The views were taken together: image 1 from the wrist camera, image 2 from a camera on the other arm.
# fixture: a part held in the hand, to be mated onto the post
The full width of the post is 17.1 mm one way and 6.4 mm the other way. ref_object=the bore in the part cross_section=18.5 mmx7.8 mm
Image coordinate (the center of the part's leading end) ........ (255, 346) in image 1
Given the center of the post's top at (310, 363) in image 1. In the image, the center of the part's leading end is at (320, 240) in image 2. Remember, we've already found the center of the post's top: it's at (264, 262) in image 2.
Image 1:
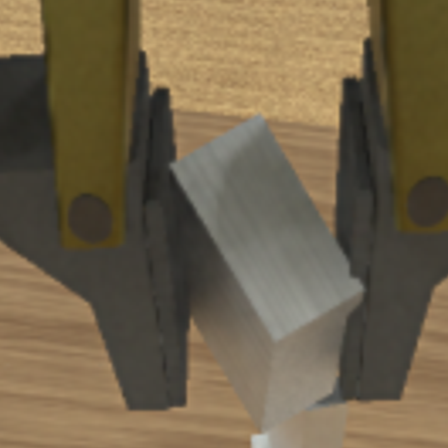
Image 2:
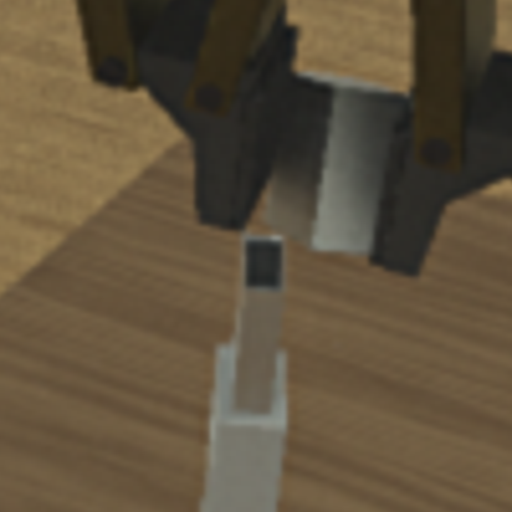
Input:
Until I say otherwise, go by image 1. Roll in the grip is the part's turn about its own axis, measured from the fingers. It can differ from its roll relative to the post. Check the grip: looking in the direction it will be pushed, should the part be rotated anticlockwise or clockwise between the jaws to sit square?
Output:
It should be rotated clockwise between the jaws.
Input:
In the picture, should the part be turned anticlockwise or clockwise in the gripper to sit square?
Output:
clockwise
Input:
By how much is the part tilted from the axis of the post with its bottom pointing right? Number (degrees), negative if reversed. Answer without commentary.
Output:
-3
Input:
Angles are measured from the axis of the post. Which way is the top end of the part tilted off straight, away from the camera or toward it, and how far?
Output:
Toward the camera, 21 degrees
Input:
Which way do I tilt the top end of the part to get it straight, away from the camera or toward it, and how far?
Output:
Away from the camera, 21 degrees
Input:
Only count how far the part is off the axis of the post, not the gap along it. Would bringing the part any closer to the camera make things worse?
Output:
Yes
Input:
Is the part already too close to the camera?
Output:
Yes
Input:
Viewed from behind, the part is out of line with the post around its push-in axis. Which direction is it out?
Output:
Counterclockwise
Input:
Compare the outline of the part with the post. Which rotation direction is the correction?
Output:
Clockwise
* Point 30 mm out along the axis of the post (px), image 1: (331, 143)
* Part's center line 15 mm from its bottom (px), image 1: (261, 282)
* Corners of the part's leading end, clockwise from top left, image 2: (263, 223), (329, 230), (382, 257), (311, 250)
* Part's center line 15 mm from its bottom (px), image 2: (335, 146)
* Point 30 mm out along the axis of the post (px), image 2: (282, 92)
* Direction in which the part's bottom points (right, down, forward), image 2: [-0.14, 0.98, 0.14]
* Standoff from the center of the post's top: 4.9 mm
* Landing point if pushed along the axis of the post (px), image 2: (317, 266)
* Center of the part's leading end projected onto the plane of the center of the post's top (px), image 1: (254, 374)
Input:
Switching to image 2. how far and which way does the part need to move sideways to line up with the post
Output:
8.5 mm left
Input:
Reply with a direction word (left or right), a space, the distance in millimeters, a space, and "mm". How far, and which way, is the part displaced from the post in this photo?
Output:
right 8.5 mm
